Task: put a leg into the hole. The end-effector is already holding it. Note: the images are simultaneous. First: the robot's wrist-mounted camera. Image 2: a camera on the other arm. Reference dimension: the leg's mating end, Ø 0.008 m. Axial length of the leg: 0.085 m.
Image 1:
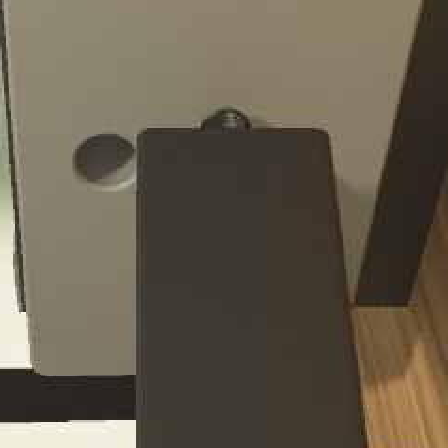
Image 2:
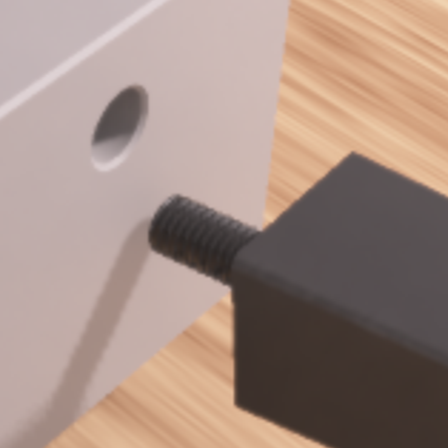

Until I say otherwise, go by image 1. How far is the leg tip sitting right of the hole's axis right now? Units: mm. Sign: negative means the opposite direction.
+19
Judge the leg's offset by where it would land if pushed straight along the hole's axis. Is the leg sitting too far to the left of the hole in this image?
No
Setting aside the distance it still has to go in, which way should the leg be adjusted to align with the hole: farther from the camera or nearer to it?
Farther
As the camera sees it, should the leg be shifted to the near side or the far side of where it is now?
the far side
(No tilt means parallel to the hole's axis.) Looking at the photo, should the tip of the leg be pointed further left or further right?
It should be pointed further left.
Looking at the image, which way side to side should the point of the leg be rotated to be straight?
Left
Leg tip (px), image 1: [225, 130]
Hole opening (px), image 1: [107, 163]
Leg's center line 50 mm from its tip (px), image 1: [239, 368]
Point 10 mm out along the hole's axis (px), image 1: [109, 201]
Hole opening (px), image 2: [120, 128]
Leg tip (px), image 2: [166, 223]
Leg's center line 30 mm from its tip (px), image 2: [367, 314]
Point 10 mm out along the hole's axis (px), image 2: [187, 163]
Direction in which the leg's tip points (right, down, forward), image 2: [-0.74, -0.44, 0.51]
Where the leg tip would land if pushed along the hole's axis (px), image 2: [151, 214]
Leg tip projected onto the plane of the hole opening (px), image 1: [224, 122]
